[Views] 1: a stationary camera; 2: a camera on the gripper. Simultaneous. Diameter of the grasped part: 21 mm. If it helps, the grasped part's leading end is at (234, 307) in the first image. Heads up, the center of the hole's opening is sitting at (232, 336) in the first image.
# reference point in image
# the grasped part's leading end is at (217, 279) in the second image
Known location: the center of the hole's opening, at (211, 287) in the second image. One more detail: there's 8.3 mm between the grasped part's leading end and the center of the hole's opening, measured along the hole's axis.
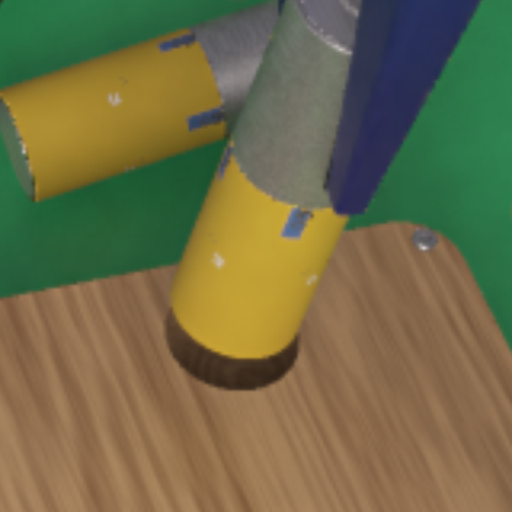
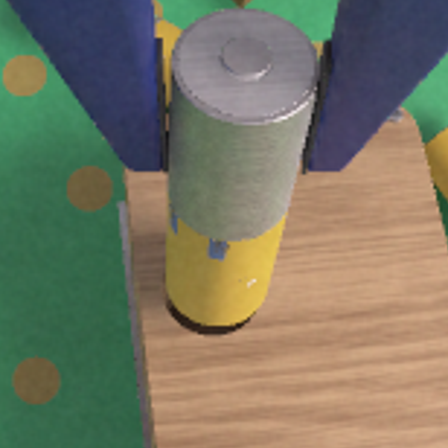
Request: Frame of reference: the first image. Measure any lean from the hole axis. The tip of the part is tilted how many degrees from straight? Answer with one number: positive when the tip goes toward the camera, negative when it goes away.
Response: +3°
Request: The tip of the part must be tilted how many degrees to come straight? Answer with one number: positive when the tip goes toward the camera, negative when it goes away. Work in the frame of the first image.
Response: -3°
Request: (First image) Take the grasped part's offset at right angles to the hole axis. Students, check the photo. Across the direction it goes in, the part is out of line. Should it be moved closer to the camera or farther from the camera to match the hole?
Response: Farther
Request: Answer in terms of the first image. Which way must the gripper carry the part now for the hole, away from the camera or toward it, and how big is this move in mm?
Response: Away from the camera, 1 mm.
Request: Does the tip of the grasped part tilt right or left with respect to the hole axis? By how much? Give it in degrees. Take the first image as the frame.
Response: Left, 5 degrees
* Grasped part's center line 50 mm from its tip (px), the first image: (324, 95)
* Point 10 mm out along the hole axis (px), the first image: (242, 297)
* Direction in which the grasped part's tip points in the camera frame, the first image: [-0.30, 0.61, 0.74]
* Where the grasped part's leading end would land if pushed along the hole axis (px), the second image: (214, 292)
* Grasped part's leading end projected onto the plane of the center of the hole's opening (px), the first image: (226, 339)
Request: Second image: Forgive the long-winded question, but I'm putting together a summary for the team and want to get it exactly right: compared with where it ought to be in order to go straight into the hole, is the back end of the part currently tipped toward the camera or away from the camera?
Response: Away
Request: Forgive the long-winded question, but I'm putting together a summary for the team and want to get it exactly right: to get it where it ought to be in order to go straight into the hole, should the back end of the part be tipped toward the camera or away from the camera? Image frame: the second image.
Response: Toward
